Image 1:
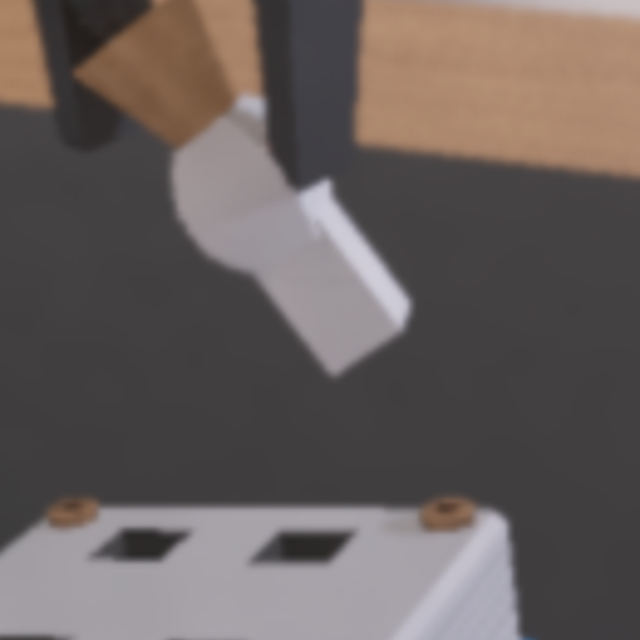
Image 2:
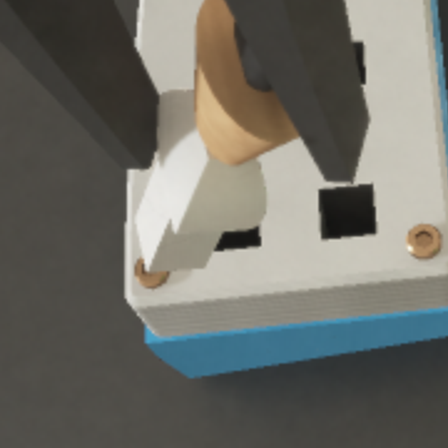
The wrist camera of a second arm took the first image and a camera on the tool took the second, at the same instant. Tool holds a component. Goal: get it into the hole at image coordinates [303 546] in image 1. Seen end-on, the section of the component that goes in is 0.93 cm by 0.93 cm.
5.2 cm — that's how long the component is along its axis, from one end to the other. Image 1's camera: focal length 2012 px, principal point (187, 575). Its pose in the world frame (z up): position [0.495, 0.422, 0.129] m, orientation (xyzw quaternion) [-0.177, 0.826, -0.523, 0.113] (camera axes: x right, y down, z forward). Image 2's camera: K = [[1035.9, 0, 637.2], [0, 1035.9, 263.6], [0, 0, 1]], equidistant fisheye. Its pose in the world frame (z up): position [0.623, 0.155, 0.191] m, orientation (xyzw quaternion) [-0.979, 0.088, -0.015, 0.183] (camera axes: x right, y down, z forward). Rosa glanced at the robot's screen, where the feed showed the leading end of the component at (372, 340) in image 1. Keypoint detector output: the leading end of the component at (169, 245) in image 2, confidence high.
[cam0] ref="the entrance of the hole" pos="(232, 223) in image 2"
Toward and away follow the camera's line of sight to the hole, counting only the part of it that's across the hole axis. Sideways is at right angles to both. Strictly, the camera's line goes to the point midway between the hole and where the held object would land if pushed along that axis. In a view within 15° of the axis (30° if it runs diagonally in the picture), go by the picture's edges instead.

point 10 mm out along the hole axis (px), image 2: (221, 197)
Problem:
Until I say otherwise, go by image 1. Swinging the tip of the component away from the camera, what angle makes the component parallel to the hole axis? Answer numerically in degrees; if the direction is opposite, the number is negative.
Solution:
4
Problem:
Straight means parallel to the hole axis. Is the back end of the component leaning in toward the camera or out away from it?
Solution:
away
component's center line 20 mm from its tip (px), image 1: (262, 195)
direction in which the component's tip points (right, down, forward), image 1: [0.61, 0.76, 0.22]
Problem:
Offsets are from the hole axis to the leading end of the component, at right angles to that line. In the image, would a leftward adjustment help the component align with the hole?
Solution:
Yes
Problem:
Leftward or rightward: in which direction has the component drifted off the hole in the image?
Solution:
Rightward
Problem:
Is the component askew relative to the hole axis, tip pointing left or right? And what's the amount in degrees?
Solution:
29° right
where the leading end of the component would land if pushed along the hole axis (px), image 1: (393, 507)
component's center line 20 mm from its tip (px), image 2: (203, 167)
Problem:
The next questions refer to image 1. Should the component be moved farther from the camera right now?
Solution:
No
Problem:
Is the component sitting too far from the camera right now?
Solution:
Yes
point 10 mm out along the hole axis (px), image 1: (290, 462)
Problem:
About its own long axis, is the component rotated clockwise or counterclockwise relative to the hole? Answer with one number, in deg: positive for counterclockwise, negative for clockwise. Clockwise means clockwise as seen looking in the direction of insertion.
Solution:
12
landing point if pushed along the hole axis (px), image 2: (198, 293)
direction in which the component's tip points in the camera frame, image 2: [-0.57, 0.51, 0.64]
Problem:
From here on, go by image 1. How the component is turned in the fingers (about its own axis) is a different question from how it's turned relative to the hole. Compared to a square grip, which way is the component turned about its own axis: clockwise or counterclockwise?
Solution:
counterclockwise
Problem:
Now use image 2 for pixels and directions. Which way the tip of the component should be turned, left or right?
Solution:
It should be turned to the right.
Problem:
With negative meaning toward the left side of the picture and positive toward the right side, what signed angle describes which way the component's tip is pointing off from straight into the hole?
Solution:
-29°
